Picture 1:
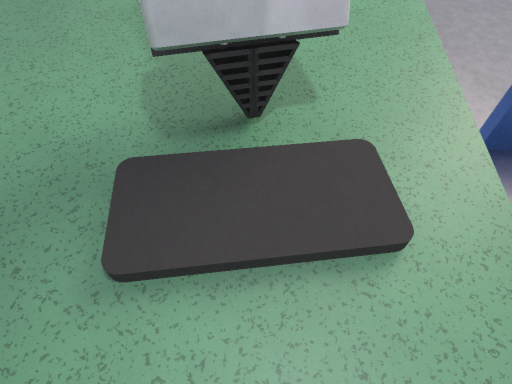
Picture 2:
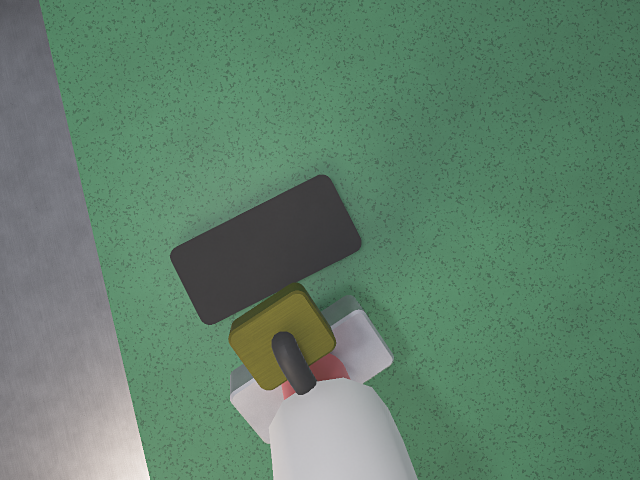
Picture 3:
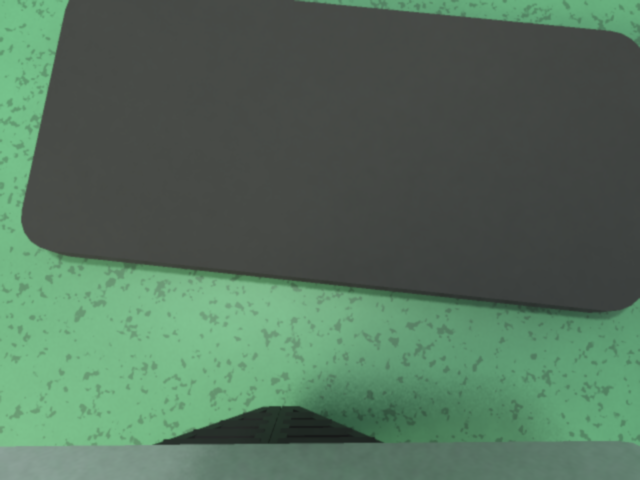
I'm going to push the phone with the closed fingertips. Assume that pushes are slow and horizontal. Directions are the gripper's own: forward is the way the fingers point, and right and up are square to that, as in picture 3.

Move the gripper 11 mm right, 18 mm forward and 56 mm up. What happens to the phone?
It slides along with almost no turn.

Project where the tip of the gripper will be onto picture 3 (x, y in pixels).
(325, 203)

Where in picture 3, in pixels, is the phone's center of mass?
(340, 143)

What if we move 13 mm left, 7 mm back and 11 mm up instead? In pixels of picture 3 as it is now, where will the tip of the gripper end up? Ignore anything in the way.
(223, 403)
